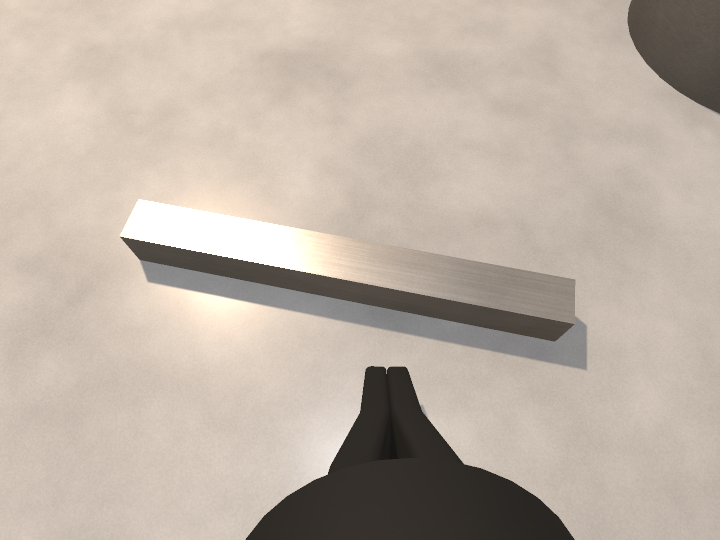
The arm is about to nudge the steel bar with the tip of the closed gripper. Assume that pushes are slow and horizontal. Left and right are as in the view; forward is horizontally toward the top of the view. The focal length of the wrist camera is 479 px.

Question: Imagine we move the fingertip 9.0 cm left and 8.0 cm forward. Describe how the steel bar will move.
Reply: It slides, and turns clockwise by about 15° (seen from above).

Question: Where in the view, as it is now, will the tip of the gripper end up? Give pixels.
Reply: [180, 214]

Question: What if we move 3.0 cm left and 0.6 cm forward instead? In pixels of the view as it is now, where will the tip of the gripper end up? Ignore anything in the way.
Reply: [305, 379]

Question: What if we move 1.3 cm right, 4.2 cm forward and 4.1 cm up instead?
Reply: [428, 240]

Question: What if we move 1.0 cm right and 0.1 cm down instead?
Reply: [412, 394]
